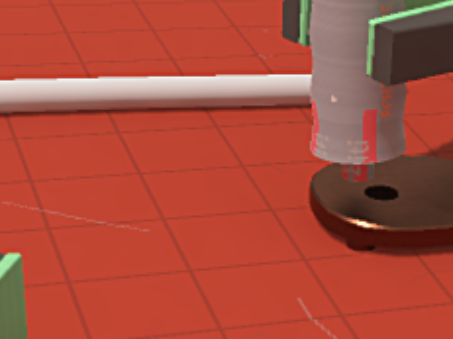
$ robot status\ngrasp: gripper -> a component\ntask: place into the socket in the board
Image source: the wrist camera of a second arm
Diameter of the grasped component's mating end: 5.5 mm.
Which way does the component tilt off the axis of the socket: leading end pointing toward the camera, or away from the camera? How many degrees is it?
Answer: toward, 2°
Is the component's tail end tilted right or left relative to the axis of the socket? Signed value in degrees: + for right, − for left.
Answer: -4
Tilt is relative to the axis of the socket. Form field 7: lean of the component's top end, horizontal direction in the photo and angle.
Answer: Left, 4°
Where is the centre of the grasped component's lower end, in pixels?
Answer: (358, 176)
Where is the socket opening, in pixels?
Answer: (381, 192)
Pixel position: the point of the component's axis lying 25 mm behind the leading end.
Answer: (358, 33)
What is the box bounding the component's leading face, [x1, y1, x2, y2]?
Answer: [342, 170, 374, 182]
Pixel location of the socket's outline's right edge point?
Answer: (399, 194)
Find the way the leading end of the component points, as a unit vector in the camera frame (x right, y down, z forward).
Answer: [-0.03, 0.93, 0.36]
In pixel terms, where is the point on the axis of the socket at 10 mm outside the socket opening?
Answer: (386, 138)
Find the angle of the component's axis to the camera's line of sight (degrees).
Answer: 68°
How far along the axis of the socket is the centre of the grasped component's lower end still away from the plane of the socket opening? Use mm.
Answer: 3 mm
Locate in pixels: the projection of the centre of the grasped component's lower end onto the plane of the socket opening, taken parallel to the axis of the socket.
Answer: (357, 191)
